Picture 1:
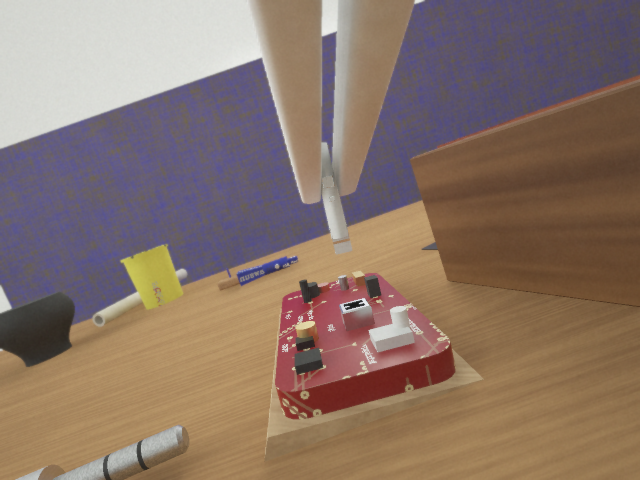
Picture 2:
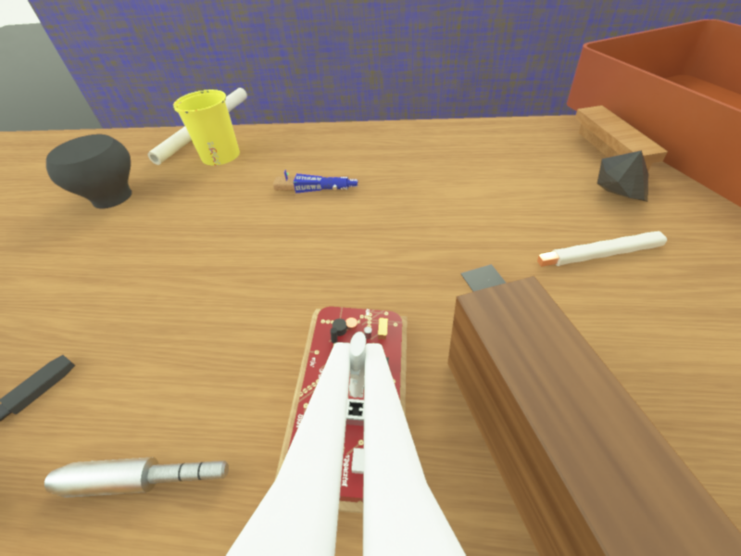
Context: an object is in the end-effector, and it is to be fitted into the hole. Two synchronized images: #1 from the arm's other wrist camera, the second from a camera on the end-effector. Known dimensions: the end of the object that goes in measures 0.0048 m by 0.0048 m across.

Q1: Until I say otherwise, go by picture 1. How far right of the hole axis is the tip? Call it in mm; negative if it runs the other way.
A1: 0.6
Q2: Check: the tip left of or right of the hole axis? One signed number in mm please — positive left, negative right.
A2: -0.6
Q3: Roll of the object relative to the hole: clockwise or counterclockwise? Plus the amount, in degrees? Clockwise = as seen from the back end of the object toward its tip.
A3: 4° clockwise
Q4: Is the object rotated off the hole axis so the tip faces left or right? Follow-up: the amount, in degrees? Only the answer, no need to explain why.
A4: 0°
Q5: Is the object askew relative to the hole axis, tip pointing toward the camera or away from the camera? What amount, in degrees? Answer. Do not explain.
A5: 0°
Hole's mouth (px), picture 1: [354, 304]
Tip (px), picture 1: [343, 251]
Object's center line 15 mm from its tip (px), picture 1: [331, 200]
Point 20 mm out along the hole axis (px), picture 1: [338, 239]
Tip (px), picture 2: [357, 390]
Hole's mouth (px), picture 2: [355, 408]
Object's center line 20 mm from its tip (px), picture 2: [357, 361]
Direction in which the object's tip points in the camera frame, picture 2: [-0.03, 0.68, 0.73]
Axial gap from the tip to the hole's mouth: 16.3 mm
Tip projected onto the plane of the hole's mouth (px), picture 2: [357, 410]
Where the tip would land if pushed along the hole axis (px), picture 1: [356, 305]
